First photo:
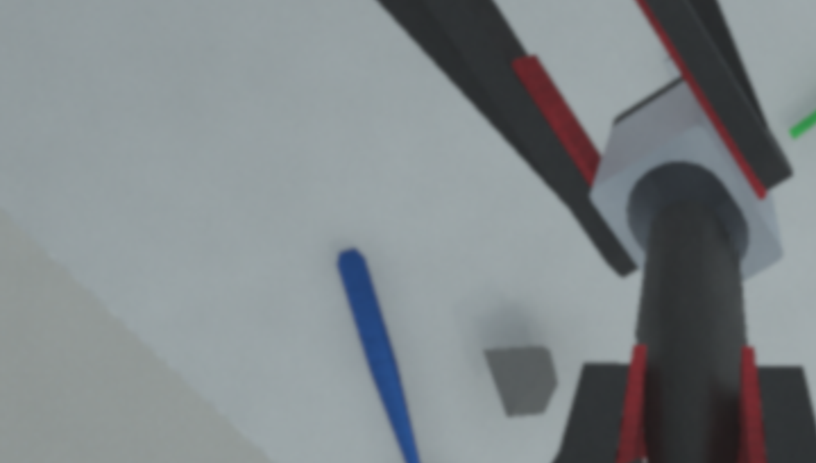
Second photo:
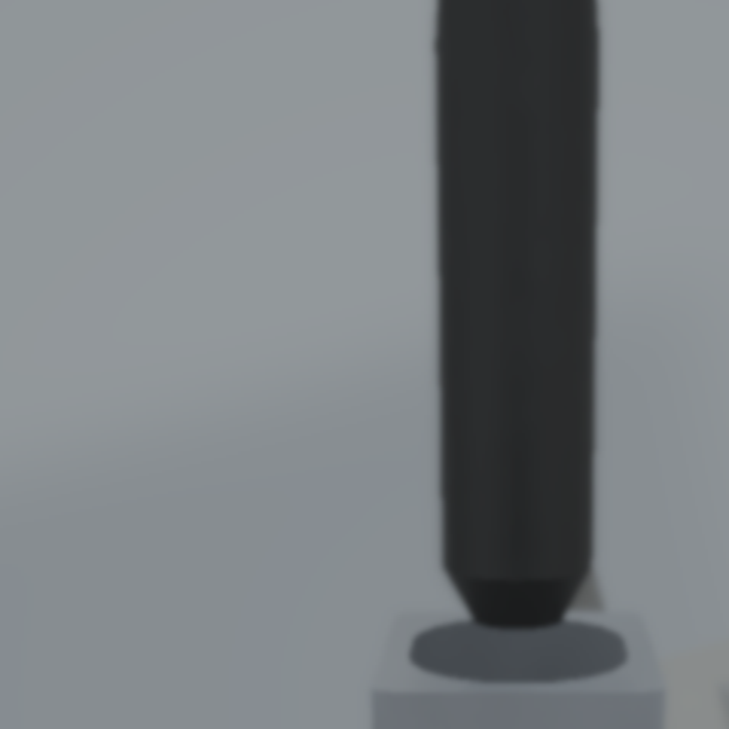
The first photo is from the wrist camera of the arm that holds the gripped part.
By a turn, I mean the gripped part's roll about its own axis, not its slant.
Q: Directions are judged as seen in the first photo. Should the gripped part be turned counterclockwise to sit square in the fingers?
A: No
